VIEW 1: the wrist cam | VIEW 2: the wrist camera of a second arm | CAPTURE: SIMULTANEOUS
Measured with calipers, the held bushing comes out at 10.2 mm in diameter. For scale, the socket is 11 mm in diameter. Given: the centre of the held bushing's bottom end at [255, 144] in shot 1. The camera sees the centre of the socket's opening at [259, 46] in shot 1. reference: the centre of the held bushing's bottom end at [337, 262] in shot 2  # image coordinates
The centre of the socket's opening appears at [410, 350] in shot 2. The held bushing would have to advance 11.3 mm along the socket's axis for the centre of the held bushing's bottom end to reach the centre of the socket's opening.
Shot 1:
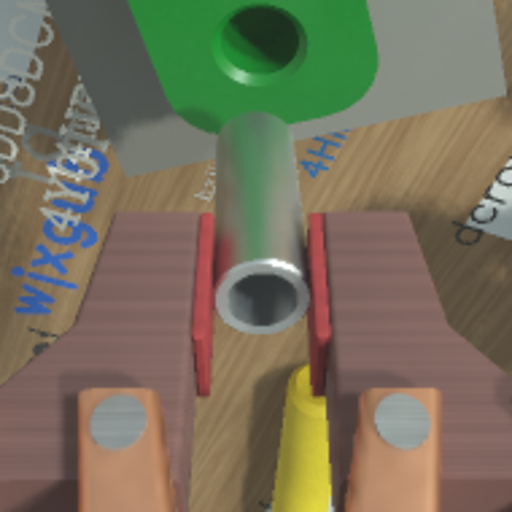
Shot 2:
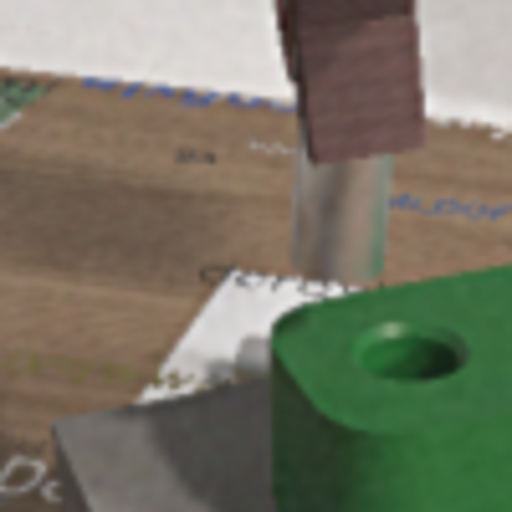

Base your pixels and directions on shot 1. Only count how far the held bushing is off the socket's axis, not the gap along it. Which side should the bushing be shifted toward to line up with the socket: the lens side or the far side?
the lens side

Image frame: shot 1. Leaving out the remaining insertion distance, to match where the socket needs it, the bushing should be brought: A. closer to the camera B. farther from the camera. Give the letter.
A

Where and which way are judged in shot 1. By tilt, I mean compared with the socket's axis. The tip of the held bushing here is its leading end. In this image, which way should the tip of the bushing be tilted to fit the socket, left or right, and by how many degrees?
Right, 2 degrees

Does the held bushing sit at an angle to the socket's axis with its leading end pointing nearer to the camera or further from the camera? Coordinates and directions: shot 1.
further

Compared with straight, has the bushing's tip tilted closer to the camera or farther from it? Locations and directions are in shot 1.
Farther from the camera.

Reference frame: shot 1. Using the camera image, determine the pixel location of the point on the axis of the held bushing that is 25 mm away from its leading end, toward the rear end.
[261, 281]

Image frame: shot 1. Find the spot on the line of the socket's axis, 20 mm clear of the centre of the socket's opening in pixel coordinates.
[259, 134]

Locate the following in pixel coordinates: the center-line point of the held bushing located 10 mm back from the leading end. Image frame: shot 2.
[343, 177]

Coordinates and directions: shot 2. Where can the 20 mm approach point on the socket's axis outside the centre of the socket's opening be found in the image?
[416, 187]

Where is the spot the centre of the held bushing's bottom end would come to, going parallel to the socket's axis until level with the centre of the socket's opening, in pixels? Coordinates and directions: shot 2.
[336, 352]

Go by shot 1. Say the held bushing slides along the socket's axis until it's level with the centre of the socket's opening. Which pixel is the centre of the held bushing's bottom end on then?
[255, 95]
